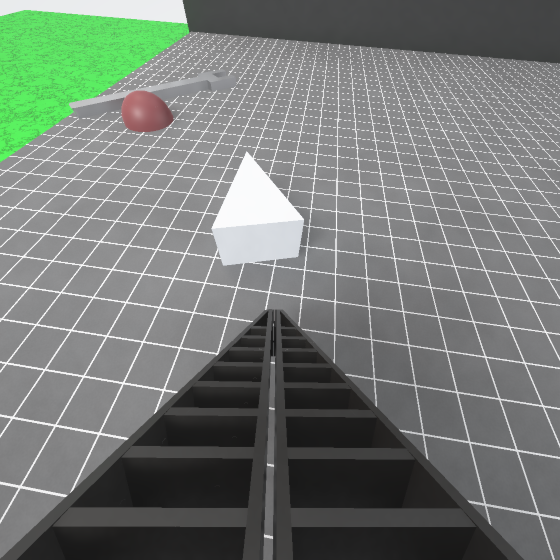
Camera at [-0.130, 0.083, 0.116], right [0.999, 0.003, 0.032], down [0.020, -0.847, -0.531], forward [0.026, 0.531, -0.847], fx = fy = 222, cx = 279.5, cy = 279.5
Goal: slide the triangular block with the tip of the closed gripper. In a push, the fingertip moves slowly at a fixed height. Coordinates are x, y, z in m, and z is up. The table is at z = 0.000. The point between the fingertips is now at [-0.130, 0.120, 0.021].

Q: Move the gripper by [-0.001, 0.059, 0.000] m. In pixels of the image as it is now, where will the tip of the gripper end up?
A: [273, 227]

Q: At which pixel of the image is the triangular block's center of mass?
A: [255, 216]

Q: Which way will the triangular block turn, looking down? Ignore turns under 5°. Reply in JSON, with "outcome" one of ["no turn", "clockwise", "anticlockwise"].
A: {"outcome": "anticlockwise"}

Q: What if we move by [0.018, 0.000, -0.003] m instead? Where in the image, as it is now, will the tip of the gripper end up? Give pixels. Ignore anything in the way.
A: [312, 325]

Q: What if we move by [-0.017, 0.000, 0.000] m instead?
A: [236, 322]

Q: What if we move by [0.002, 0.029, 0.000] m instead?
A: [278, 269]

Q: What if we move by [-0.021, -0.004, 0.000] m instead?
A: [226, 330]

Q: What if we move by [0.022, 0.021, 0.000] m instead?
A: [318, 283]

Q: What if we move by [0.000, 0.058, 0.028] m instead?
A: [276, 186]
